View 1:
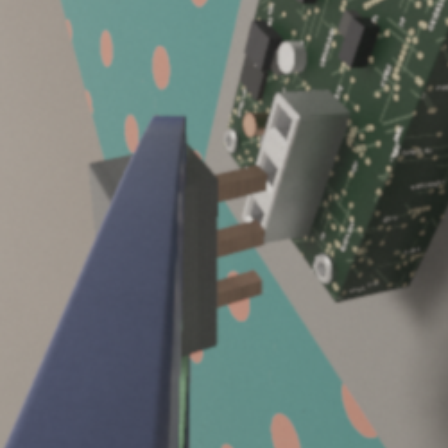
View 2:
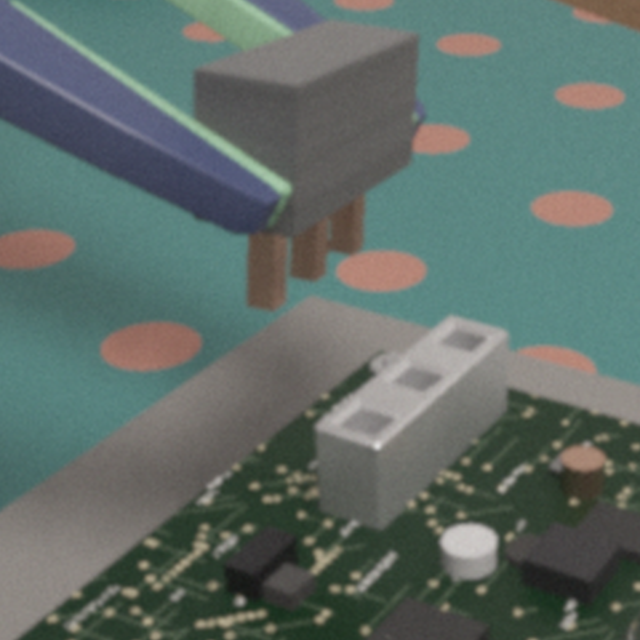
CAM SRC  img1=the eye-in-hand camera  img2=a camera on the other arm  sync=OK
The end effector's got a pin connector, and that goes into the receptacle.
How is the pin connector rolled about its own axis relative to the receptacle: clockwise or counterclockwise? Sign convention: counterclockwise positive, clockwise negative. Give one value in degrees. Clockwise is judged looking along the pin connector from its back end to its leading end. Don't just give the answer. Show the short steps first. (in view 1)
Across its leading end, its midline runs from (257,289) to (263,169)
Matched to the receptacle, that would run from (252,281) to (268,175)
So it's rolled about 9° counterclockwise
=> 9

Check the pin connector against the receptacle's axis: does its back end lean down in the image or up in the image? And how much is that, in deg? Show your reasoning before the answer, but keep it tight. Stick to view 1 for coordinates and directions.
Leading end at (260,232)
10 mm back along its center line: (211,245)
If it were straight, that would be at (212,240)
The difference has a component of 5.3 px down in the image
At about 5.52 px/mm, that's 5.3 / 5.52 = 1.0 mm
Its back end leans asin(1.0 / 10) = 6° that way, so its leading end points up in the image
=> 6 degrees down

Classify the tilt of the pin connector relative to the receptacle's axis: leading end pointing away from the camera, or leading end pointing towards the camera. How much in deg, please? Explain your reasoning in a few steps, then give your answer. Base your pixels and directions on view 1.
If it were straight, the pin connector would be seen about 61° from end-on
It's seen about 67° from end-on
Its back end leans 67 - 61 = 6° away from the camera, so its leading end points towards the camera
=> 6 degrees towards

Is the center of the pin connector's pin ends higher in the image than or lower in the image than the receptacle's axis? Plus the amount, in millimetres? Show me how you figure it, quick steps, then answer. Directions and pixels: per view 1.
Leading end at (260,232), receptacle at (267,172)
Gap along the axis ≈ 10.1 mm
Pushed straight in, it lands at (305,224)
Its miss has a component of 57.6 px down in the image
Scale that way ≈ 4.96 px/mm
Offset = 57.6 / 4.96 = 11.6 mm
=> 11.6 mm lower

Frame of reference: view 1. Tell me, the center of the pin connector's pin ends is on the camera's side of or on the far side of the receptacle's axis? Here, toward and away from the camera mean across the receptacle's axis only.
camera's side

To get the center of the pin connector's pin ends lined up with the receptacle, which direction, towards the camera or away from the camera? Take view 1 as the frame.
away
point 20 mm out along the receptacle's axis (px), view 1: (179,182)
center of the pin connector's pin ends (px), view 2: (308,275)
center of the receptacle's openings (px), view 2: (416,375)
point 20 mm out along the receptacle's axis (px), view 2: (414,234)
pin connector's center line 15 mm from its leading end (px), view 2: (311,164)
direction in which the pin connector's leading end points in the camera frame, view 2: [-0.09, 0.92, 0.39]
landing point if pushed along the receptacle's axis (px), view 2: (311,343)
